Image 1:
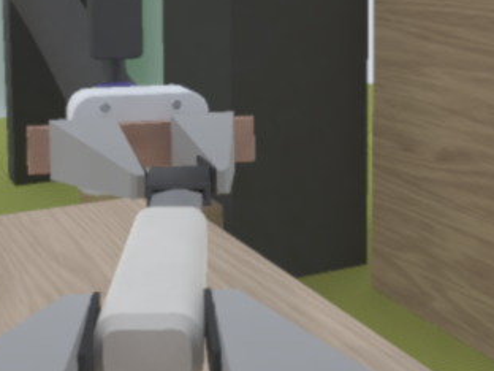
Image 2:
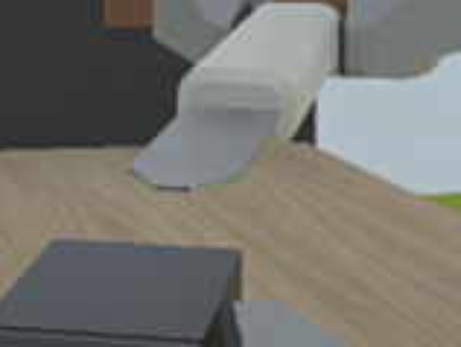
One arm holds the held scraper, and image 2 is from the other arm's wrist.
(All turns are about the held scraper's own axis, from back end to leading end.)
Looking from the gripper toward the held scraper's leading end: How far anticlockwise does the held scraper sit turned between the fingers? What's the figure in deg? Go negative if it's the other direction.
0
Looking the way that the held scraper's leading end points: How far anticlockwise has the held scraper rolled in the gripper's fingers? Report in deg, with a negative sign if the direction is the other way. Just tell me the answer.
0
